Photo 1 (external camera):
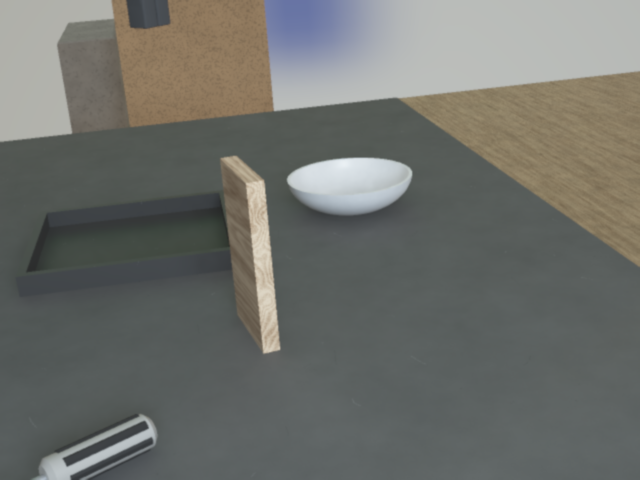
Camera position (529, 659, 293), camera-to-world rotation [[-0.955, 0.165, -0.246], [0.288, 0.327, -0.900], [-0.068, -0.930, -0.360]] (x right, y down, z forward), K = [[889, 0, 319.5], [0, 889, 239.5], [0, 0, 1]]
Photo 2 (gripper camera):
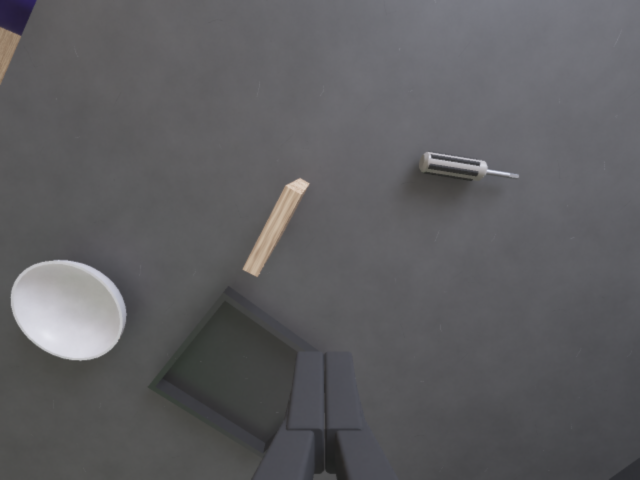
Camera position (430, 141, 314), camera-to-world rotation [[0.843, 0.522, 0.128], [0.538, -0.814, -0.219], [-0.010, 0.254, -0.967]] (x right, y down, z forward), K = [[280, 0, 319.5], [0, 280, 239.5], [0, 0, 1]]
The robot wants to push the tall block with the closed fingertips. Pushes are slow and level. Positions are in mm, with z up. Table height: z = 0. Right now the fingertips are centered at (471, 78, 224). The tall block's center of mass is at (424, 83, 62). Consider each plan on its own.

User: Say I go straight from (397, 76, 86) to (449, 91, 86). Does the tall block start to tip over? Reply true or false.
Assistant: true

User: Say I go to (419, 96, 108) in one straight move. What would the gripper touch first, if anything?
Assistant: The tall block

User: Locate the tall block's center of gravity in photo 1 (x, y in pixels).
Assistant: (249, 253)

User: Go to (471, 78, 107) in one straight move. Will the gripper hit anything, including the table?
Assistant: No.

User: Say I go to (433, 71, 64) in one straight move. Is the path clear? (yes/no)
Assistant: no

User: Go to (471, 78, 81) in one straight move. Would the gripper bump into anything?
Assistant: No.
